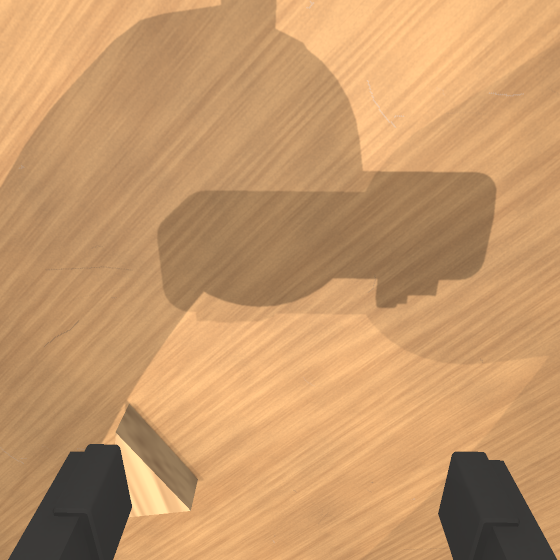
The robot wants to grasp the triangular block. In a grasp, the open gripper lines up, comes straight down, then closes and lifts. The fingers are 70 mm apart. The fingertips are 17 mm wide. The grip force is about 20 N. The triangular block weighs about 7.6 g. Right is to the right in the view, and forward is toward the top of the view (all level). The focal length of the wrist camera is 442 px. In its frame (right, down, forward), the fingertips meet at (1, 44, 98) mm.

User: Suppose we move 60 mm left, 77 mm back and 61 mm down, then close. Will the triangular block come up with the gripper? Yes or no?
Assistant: Yes

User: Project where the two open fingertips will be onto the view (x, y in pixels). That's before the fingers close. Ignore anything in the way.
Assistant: (61, 484) and (226, 487)

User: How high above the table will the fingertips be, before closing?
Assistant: 11 mm
